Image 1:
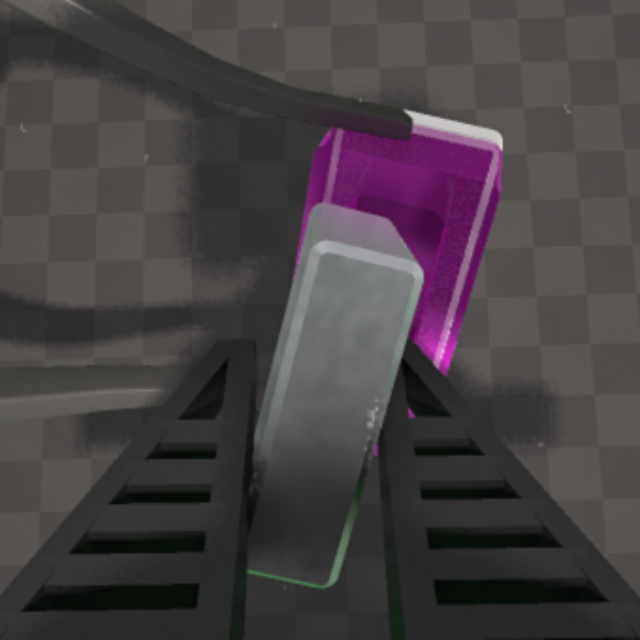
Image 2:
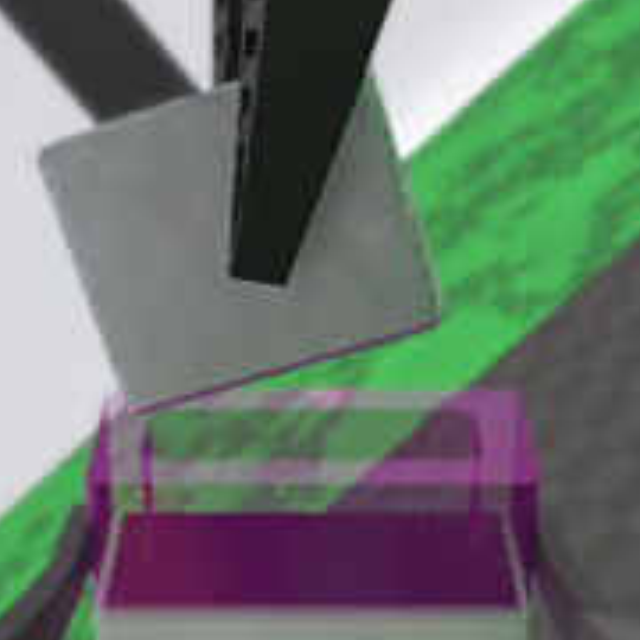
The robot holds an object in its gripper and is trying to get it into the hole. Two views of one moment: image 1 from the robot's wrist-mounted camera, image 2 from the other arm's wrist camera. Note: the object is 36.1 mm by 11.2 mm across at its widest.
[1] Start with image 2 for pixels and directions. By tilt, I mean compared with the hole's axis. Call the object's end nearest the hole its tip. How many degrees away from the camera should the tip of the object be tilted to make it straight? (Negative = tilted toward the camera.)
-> 10°

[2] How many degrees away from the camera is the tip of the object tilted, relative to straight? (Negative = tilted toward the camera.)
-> -10°

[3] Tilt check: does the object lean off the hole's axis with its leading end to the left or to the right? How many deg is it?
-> Right, 18°

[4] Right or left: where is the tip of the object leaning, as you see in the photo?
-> right

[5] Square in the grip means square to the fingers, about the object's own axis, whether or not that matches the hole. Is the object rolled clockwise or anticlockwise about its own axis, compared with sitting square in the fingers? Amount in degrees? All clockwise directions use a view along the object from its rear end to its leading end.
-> Clockwise, 15°

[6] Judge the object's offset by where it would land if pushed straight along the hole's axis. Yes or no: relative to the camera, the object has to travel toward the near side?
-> No

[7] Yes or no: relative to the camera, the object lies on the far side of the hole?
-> No

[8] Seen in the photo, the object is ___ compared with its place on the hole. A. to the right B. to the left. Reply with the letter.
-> B

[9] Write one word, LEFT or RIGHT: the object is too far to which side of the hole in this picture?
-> LEFT

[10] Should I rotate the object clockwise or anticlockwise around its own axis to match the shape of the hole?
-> Anticlockwise

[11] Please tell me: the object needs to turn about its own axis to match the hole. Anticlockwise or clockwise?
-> Anticlockwise
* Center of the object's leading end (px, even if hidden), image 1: [321, 337]
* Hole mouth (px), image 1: [372, 320]
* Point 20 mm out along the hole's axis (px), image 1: [347, 400]
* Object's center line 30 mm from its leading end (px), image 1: [324, 426]
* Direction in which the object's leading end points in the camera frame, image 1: [-0.02, -0.22, 0.97]
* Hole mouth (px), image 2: [311, 433]
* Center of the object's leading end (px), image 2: [288, 362]
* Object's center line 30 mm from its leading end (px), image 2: [200, 96]
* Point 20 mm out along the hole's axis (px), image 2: [311, 271]
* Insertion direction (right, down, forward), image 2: [0.00, 0.88, 0.47]
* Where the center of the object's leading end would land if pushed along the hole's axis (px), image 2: [289, 455]
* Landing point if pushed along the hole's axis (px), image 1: [337, 296]

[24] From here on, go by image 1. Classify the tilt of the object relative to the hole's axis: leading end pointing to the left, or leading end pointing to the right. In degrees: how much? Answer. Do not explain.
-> Left, 8°

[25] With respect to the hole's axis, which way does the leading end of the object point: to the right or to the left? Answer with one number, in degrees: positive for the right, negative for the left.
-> -8
